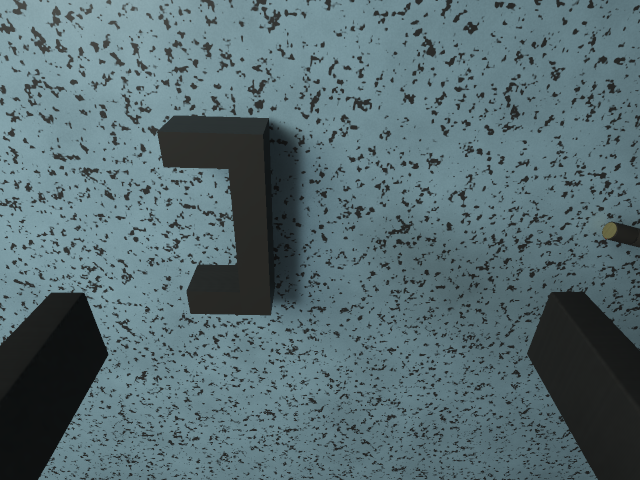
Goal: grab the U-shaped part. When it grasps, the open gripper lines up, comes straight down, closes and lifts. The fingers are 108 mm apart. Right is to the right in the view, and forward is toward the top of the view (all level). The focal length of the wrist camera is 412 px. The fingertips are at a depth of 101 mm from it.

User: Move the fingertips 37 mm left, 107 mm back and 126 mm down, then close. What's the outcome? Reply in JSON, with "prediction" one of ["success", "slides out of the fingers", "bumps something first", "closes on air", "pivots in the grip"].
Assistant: {"prediction": "closes on air"}

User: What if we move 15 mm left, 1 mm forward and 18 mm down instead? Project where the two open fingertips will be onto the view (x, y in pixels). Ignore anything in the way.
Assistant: (69, 277) and (456, 277)

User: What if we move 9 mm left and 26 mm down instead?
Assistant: (106, 262) and (467, 262)

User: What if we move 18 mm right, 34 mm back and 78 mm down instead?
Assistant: (239, 257) and (479, 257)

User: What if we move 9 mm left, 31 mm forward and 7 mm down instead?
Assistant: (32, 199) and (522, 199)

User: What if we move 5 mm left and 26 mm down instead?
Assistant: (120, 262) and (481, 262)

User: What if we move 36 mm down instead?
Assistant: (148, 244) and (486, 244)

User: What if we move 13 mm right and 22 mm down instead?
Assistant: (178, 271) and (549, 270)

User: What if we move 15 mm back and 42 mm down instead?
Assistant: (163, 270) and (472, 270)
